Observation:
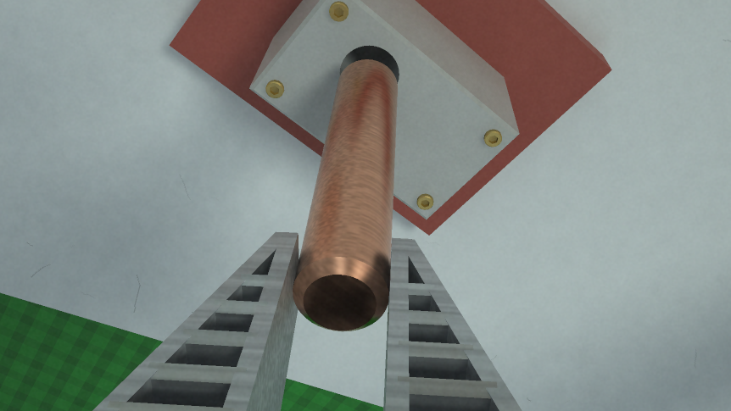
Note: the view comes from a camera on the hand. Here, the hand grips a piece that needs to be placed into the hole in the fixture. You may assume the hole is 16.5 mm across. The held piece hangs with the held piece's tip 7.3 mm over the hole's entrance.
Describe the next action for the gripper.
It's lined up and straight, so push it straight in.
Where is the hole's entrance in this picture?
(369, 74)
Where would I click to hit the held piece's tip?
(368, 85)
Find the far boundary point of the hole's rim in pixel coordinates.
(365, 101)
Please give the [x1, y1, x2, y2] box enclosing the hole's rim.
[339, 45, 399, 101]
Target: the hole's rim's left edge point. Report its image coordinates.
(339, 70)
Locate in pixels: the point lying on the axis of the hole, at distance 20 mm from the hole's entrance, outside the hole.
(365, 104)
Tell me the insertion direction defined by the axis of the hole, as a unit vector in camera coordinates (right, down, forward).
[0.05, -0.55, 0.84]
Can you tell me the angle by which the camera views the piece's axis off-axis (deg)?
23 deg
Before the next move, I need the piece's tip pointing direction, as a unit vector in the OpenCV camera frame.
[0.05, -0.55, 0.84]
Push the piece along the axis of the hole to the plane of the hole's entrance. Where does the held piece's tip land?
(369, 74)
